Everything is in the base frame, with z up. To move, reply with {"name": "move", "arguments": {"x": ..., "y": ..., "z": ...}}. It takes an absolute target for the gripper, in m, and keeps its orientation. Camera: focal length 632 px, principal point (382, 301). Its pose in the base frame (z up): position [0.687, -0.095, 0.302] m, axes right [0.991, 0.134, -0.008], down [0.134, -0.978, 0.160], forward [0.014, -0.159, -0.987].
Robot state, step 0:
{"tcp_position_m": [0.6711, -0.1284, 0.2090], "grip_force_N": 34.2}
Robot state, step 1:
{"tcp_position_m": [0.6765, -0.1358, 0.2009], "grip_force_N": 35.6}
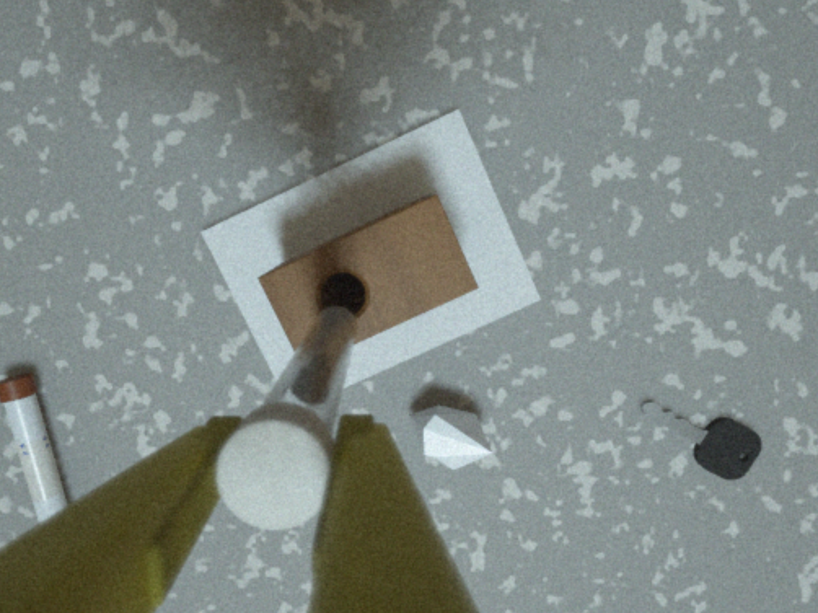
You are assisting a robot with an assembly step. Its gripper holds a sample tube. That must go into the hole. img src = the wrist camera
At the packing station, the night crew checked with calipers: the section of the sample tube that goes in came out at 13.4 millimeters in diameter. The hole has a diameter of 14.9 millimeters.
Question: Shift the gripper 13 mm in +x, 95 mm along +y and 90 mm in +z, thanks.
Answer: {"name": "move", "arguments": {"x": 0.6895, "y": -0.0408, "z": 0.2909}}
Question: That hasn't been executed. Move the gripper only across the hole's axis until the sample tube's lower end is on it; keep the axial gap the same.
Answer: {"name": "move", "arguments": {"x": 0.6771, "y": -0.1268, "z": 0.2009}}
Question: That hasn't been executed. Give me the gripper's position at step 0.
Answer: [0.6711, -0.1284, 0.2090]
